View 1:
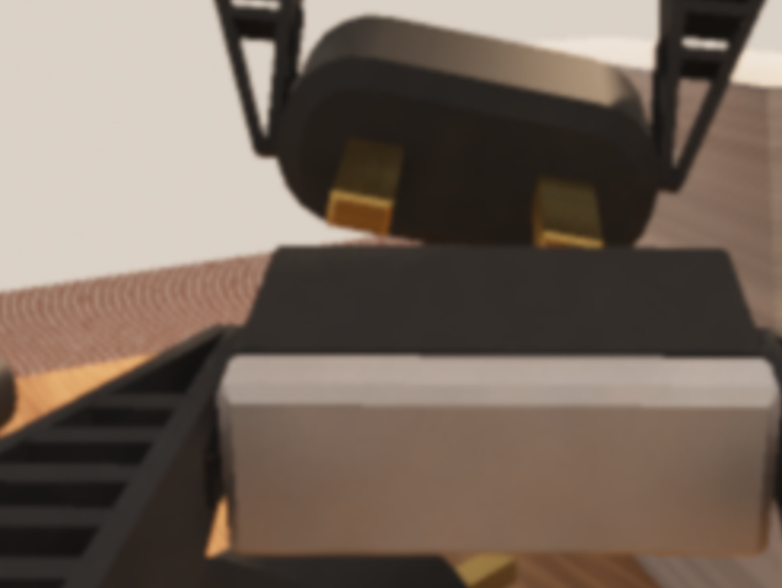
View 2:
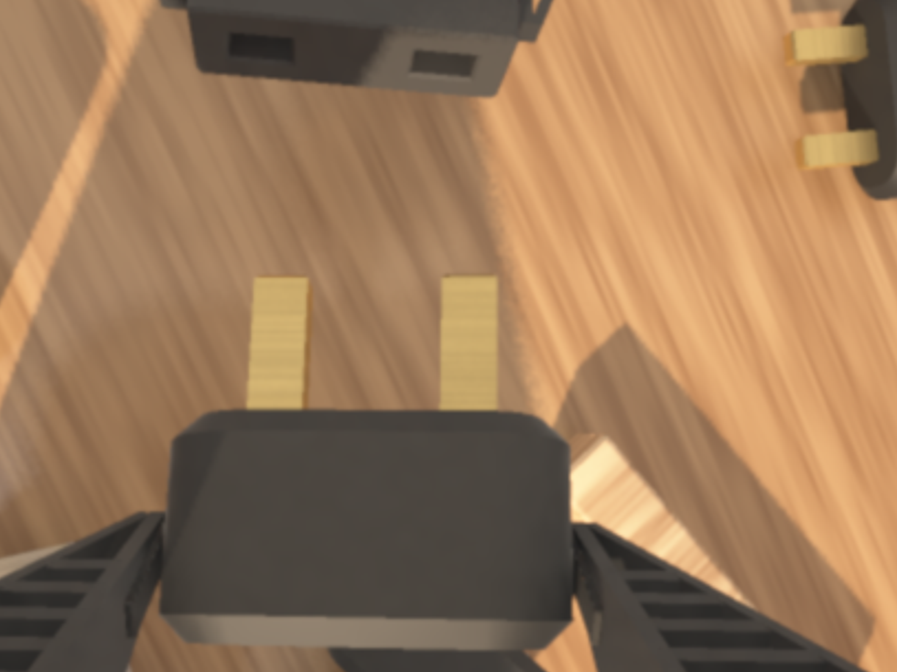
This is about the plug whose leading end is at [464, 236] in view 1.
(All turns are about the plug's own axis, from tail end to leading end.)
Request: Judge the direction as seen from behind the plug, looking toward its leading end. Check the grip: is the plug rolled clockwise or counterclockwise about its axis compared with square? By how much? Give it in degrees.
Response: Counterclockwise, 7°
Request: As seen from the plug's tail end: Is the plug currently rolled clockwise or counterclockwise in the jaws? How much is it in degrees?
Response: Counterclockwise, 7°
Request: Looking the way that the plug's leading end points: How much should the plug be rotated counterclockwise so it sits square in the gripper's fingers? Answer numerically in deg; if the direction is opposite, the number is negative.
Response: -7
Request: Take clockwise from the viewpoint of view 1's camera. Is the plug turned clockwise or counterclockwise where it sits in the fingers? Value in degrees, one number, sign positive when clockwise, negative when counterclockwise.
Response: 7
